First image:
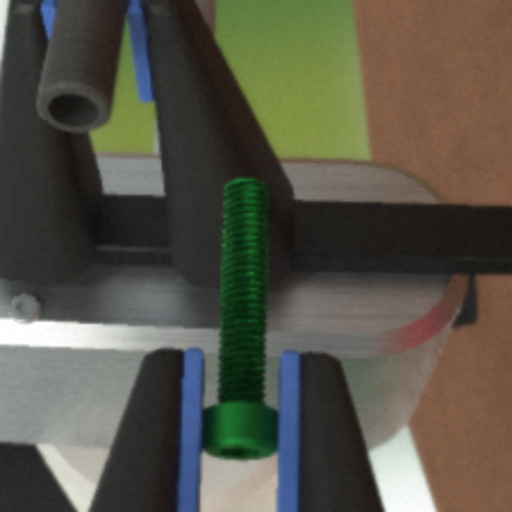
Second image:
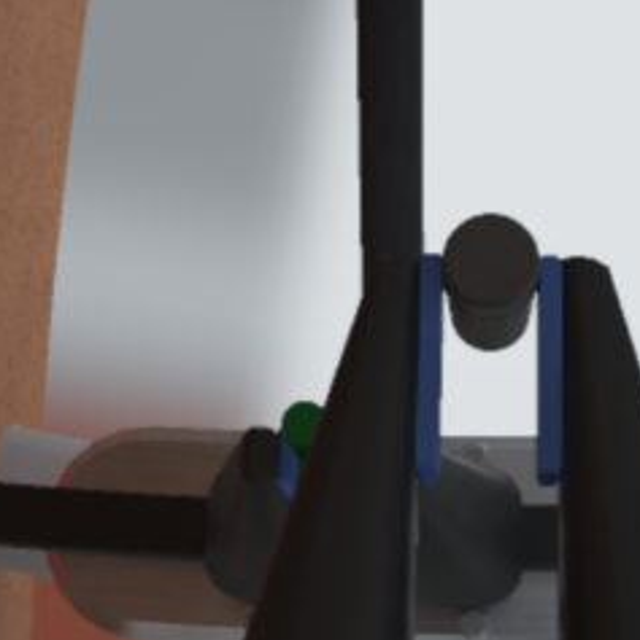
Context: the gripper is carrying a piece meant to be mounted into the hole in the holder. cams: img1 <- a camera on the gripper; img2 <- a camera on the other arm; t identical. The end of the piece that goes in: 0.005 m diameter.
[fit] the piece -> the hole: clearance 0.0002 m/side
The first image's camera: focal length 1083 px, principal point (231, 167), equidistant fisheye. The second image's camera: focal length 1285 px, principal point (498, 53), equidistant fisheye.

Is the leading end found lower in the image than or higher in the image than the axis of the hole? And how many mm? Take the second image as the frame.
Lower, 11.1 mm
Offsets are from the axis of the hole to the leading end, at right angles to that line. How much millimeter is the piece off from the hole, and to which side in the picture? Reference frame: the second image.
18.0 mm to the left
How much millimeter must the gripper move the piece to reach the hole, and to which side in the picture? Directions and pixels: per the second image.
18.0 mm to the right
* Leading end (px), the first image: (246, 187)
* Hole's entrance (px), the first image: (73, 110)
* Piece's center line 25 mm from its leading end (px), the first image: (240, 408)
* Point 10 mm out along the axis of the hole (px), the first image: (59, 188)
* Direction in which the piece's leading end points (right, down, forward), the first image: [0.03, -0.88, 0.48]
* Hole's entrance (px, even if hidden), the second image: (490, 313)
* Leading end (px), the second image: (304, 423)
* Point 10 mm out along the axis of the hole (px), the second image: (490, 330)
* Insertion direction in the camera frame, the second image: [0.01, -0.38, -0.93]
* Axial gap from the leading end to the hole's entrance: 0.9 mm
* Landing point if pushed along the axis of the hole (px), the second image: (303, 422)
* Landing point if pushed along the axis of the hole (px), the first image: (246, 181)
